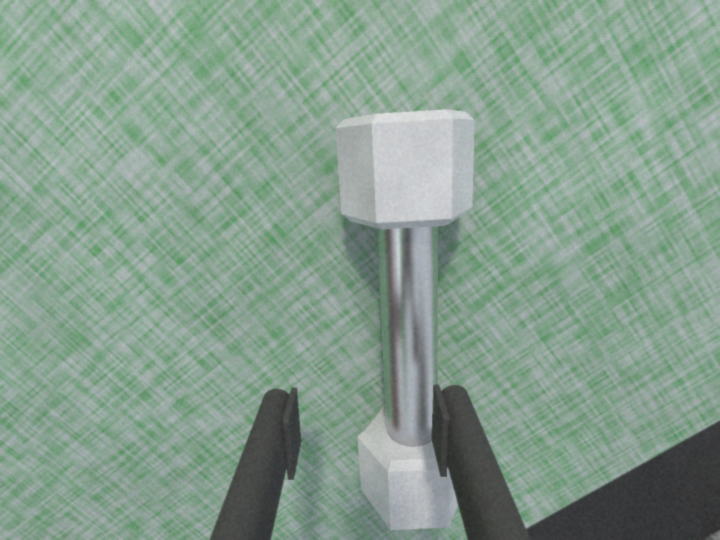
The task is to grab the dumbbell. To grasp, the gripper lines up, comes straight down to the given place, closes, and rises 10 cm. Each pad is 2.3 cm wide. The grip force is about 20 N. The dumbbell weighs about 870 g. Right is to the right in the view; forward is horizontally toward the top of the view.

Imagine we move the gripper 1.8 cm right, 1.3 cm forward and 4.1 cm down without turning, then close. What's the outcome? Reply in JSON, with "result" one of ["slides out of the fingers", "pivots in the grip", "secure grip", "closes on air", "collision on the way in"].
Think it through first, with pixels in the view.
Open fingertips: (352, 330) and (459, 327)
Their height above the table: 1.9 cm
Way in: clear.
The fingers overlap it by 1.5 cm from their tips.
Width at the pads: 2.4 cm
Once gripped, the pads press on it head-on.
Weight: about 870 g
Center of mass: (409, 332), 0.1 cm horizontally from the middle of where it's gripped
The pads can hold that.
Answer: {"result": "secure grip"}
